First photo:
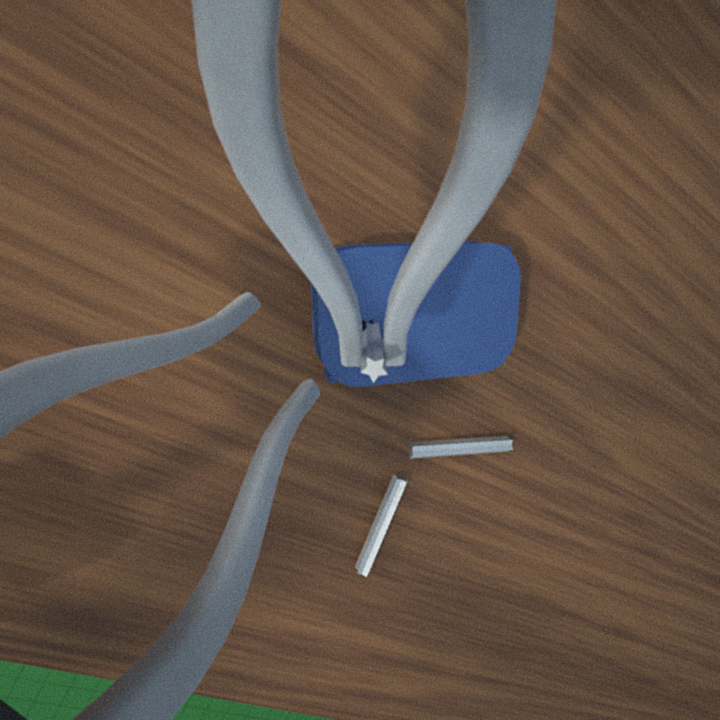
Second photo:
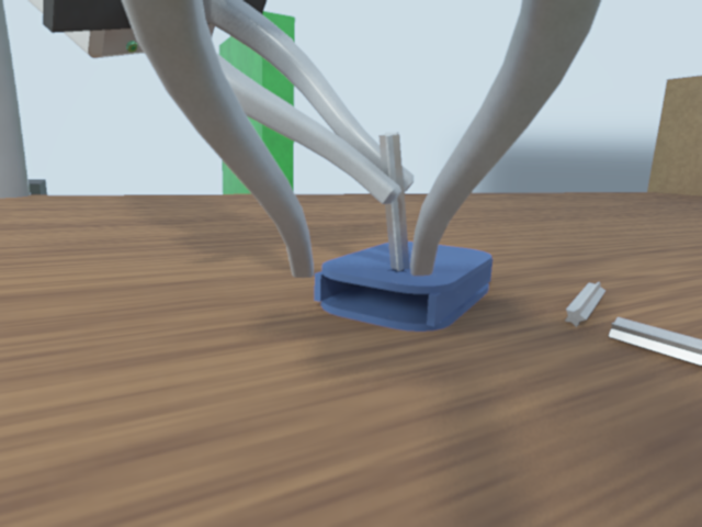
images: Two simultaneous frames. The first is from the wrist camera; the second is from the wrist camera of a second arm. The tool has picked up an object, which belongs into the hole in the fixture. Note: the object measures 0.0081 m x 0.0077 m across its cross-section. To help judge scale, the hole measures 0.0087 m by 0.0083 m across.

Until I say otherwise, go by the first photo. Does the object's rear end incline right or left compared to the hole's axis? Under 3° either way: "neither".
left

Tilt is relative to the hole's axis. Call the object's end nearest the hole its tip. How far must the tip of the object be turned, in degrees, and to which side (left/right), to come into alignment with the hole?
15 degrees, left

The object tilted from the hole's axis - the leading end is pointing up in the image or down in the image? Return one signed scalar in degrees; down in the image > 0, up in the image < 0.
1

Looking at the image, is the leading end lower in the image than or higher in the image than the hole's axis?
lower

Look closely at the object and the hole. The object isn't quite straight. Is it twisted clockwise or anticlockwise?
clockwise

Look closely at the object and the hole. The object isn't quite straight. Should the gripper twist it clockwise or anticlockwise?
anticlockwise
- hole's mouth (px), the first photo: (367, 327)
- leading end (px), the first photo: (371, 330)
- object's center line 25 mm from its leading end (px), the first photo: (372, 344)
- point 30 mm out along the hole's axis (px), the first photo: (390, 346)
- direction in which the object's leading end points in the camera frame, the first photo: [0.01, -0.26, 0.97]
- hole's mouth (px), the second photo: (397, 270)
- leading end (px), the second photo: (400, 267)
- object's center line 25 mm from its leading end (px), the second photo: (396, 210)
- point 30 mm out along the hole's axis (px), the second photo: (401, 198)
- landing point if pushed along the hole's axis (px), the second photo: (400, 269)
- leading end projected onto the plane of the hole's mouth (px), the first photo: (371, 329)
